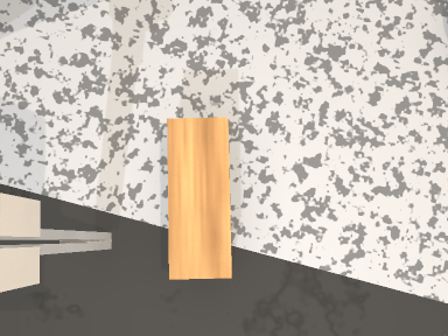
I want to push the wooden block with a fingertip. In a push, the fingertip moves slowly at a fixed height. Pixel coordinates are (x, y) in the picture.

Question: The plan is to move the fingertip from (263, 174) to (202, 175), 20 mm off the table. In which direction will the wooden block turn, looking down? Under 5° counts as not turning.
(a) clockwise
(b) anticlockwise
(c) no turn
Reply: b
